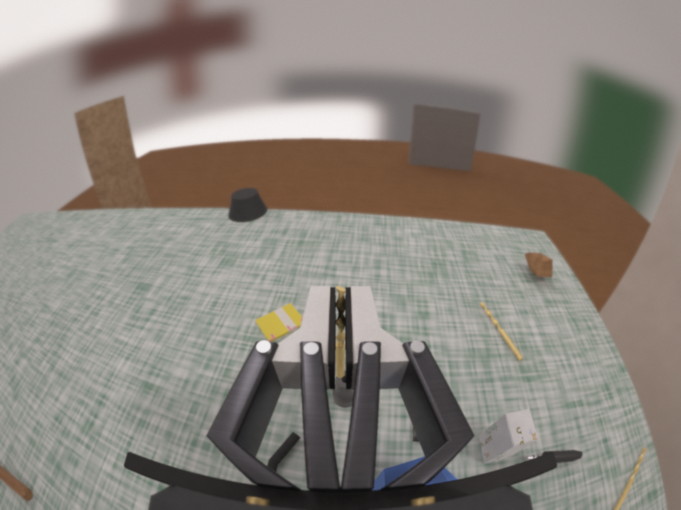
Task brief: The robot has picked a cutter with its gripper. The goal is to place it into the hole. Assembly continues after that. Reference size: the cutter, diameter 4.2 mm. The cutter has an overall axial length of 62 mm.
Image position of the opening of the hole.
[345, 379]
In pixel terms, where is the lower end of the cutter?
[340, 374]
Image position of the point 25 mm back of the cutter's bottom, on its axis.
[340, 347]
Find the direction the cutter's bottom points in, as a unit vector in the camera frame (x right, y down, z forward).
[0.00, 0.82, 0.57]
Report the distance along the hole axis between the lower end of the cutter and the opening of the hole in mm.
8 mm
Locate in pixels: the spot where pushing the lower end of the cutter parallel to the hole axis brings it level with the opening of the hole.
[340, 381]
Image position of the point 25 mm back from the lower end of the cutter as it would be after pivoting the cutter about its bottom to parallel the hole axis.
[340, 348]
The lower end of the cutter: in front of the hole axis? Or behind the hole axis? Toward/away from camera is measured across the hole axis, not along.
In front
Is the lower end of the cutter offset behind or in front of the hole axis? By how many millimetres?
In front, 2 mm
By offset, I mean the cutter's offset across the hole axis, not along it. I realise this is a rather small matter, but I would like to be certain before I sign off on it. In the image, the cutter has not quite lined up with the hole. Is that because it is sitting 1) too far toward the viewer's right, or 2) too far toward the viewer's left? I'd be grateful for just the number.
2
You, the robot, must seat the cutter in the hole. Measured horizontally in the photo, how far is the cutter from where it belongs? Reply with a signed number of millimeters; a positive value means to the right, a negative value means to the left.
-3 mm
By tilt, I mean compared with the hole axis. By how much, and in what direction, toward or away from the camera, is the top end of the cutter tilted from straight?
2° away from the camera
